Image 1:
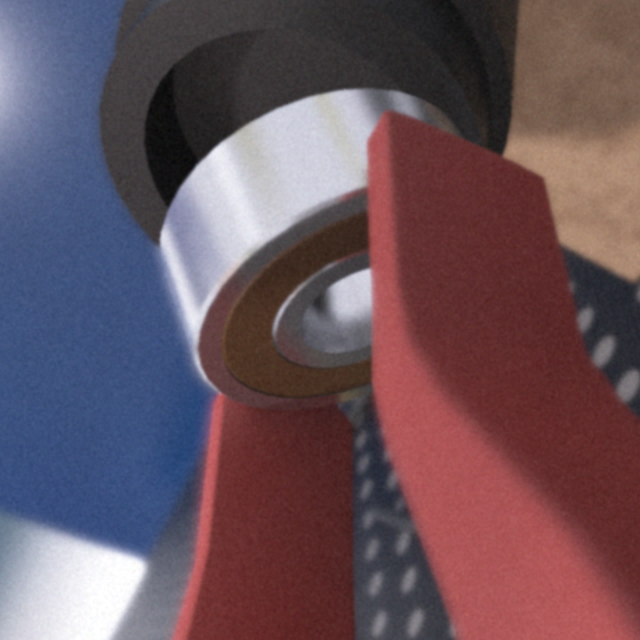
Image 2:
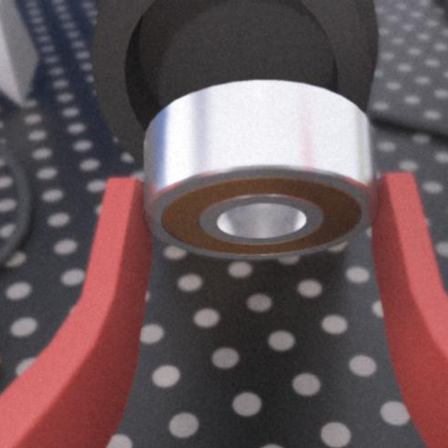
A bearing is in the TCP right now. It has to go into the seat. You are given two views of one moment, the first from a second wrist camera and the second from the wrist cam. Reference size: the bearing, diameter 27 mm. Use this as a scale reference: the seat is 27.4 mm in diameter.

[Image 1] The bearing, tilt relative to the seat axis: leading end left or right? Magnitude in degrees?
31° left
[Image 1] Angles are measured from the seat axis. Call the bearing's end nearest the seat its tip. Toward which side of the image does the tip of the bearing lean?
Left
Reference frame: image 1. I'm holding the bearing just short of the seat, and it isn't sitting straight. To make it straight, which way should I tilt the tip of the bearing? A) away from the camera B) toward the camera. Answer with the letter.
A
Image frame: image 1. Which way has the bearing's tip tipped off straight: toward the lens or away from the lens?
Toward the lens, by 2°.
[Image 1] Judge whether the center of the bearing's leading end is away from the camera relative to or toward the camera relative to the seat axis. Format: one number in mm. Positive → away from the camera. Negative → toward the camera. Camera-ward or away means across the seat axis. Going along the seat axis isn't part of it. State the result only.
-3.3
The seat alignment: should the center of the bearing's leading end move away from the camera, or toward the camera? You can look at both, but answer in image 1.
away
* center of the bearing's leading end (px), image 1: (320, 224)
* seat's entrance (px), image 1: (289, 172)
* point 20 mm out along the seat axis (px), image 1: (239, 321)
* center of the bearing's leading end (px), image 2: (258, 148)
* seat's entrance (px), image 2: (231, 87)
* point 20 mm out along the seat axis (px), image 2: (216, 169)
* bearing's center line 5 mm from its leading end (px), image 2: (260, 186)
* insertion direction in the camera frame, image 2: [0.04, -0.65, 0.76]
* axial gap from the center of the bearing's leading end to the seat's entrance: 9.7 mm
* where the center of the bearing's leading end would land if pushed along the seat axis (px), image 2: (261, 111)
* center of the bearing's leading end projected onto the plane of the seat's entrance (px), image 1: (339, 157)
